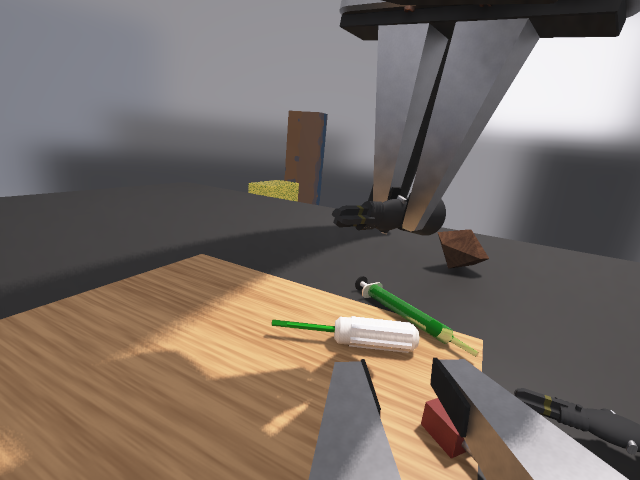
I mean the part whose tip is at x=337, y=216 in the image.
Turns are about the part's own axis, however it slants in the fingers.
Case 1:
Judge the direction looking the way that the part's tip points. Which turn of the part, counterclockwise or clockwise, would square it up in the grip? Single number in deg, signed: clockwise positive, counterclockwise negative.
11
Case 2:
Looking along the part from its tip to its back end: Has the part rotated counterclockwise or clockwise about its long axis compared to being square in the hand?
Clockwise
